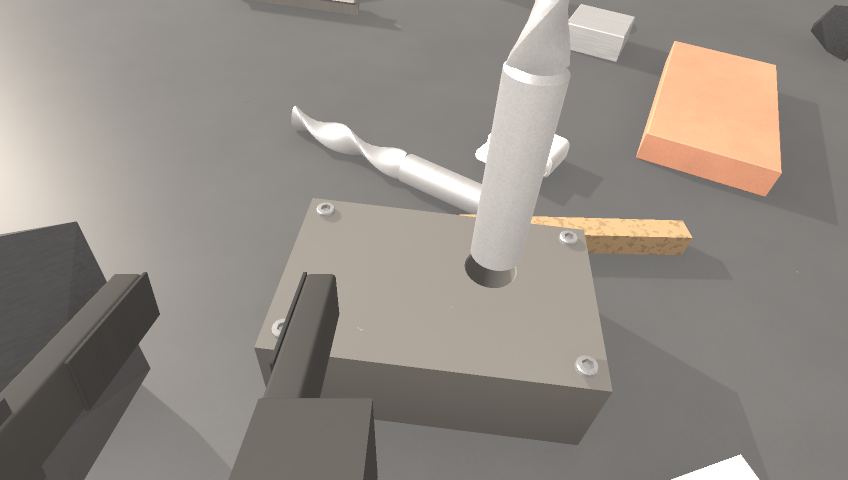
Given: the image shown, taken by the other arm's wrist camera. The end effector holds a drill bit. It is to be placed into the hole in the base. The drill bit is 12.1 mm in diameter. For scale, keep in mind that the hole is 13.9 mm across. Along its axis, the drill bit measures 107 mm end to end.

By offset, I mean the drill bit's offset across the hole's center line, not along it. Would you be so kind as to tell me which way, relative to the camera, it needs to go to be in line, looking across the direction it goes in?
Away from the camera

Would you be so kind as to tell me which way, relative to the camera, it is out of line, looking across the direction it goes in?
Toward the camera

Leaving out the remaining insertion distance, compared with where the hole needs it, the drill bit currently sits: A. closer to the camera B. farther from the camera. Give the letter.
A

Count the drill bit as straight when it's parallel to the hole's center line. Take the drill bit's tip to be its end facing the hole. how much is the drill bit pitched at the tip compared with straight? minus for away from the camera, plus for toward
+2°

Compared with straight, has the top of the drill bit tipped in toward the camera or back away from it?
It has tipped 2 degrees back away from the camera.
